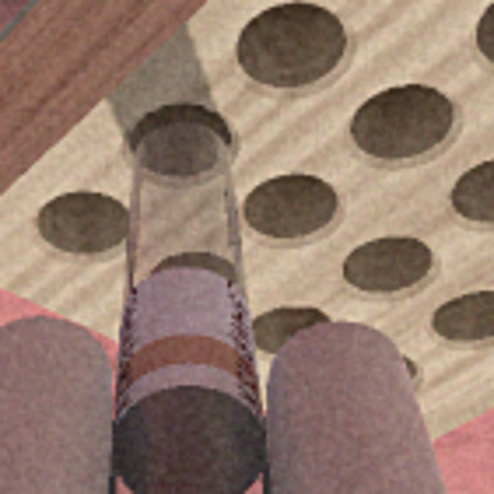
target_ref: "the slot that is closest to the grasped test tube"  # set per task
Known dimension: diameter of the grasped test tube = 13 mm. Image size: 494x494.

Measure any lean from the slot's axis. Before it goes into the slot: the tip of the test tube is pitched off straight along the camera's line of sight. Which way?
Away from the lens

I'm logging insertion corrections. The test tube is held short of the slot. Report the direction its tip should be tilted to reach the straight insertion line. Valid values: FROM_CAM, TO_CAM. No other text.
TO_CAM

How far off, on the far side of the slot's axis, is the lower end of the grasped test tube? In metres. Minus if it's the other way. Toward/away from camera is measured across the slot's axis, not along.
-0.0001

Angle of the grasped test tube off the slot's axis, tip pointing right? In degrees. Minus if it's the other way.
1

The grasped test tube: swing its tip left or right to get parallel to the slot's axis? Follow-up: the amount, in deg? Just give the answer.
Left, 1°

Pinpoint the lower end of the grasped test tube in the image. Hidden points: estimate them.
(181,164)

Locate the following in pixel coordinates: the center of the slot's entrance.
(180,147)

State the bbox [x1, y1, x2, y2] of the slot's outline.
[129, 109, 231, 182]

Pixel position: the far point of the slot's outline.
(183,182)

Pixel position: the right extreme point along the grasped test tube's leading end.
(226,161)

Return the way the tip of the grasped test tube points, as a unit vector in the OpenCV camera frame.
[0.02, -0.41, 0.91]

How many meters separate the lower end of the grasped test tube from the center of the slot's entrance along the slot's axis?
0.0032 m

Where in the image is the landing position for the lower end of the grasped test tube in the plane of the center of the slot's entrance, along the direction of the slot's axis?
(180,147)
